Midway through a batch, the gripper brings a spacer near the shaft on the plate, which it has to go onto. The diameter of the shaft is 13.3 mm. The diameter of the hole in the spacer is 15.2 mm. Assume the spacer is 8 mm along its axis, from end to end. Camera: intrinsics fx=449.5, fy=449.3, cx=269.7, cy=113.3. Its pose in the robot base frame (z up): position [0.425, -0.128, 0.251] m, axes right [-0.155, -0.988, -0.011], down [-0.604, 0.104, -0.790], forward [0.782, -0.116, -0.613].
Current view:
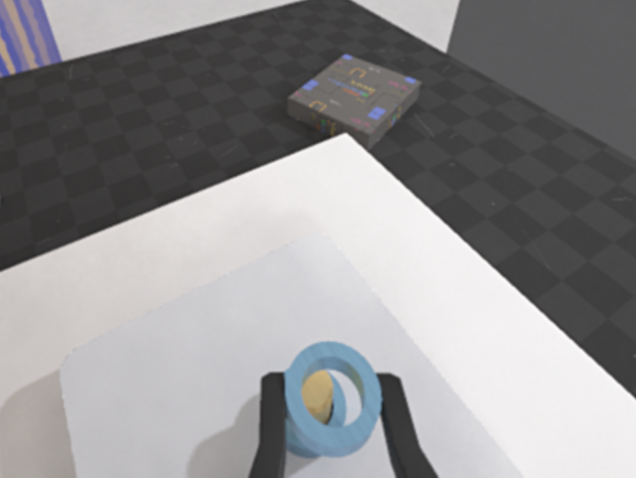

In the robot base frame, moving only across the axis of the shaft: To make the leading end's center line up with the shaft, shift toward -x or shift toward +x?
+x
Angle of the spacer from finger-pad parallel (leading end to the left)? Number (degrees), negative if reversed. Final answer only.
0
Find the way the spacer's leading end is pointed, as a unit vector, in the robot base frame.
[0.03, -0.01, -1.00]
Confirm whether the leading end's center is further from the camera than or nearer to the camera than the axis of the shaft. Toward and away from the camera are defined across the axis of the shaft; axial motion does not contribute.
nearer
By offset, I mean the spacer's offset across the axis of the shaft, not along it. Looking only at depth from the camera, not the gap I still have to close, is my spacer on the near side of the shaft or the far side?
It's on the near side.
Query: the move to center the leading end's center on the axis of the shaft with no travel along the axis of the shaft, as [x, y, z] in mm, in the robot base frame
[8.9, 2.7, 0.0]
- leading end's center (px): (330, 402)
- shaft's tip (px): (309, 385)
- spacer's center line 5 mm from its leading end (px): (331, 394)
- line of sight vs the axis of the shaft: 21°
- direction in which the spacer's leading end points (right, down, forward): [0.01, 0.77, 0.64]
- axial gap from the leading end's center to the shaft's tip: 11.7 mm
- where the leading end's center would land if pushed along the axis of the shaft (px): (327, 419)
